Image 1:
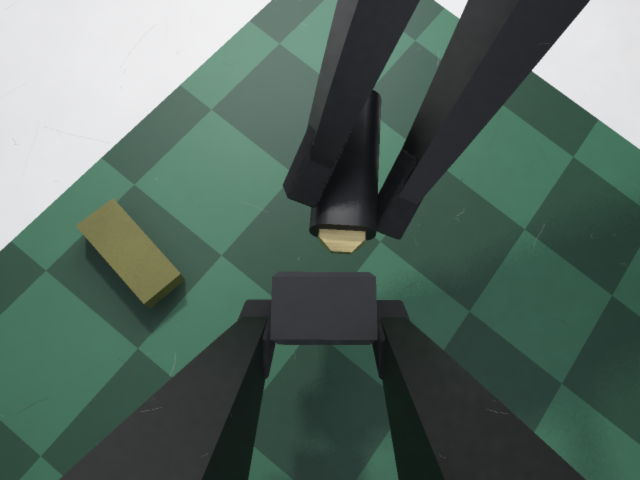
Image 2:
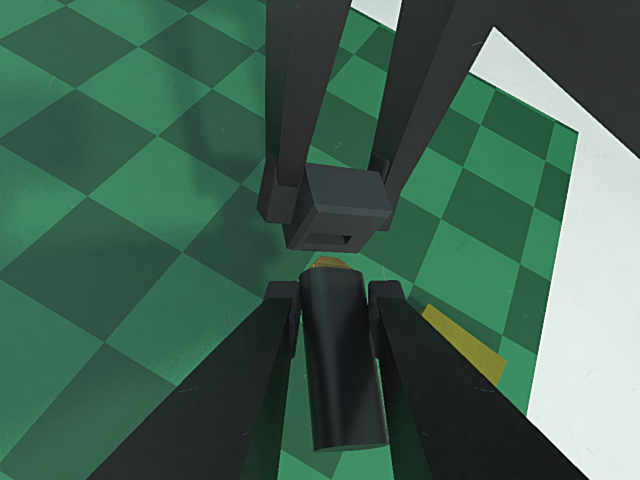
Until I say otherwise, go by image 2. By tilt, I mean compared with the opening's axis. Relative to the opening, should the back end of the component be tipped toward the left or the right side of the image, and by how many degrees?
Toward the right side, 6 degrees
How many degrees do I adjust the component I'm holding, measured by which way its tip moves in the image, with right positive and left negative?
-6°
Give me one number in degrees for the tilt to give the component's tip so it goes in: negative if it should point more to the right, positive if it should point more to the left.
+6°
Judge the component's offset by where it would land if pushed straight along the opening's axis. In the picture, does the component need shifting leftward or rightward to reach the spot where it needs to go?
It needs shifting rightward.
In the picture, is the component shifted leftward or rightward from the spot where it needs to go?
It's shifted leftward.
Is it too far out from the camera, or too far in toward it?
Too far in toward the camera, 2.6 mm.
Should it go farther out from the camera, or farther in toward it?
Farther out from the camera, 2.6 mm.
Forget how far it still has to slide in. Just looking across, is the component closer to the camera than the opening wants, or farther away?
closer
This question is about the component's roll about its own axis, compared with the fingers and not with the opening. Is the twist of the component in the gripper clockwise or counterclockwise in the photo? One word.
clockwise
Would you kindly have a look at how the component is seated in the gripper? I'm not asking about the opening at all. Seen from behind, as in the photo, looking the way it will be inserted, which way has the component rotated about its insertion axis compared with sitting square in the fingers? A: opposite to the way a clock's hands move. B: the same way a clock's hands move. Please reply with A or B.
B
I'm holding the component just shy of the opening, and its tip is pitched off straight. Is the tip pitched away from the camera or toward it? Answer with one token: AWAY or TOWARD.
TOWARD
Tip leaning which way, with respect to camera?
Toward the camera.
